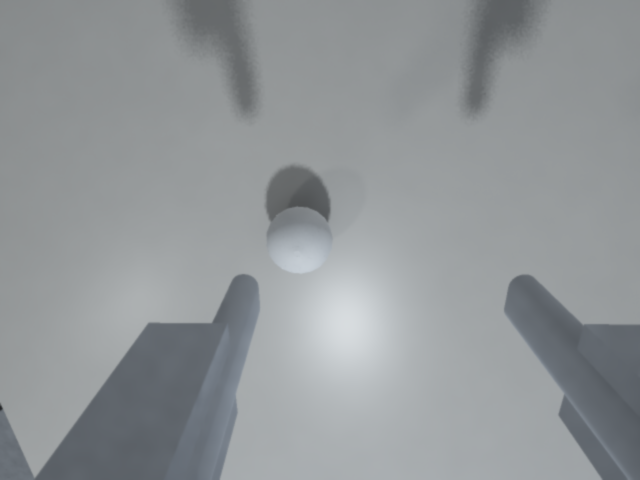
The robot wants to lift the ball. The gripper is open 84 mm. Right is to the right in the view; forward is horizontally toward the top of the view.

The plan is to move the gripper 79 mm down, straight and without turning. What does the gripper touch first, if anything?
The ball
